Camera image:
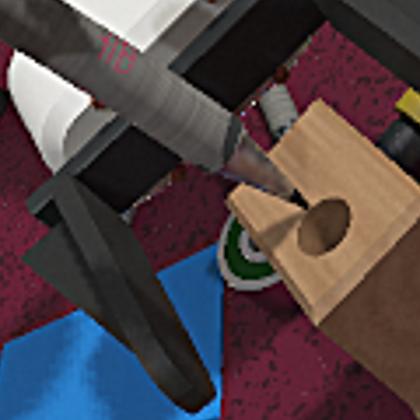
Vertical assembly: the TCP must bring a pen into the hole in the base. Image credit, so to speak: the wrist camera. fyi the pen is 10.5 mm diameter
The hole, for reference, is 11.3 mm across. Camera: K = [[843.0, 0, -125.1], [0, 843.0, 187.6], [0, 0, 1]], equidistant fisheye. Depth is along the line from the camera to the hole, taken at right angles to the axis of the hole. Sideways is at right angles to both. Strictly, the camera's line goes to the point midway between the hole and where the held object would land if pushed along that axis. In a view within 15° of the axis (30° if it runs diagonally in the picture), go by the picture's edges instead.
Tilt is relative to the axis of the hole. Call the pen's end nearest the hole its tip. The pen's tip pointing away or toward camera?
toward

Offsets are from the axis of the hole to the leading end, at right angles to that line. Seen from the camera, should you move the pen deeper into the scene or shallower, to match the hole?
Shallower

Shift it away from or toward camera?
Toward

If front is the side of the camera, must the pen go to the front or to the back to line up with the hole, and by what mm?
To the front, 6.0 mm.
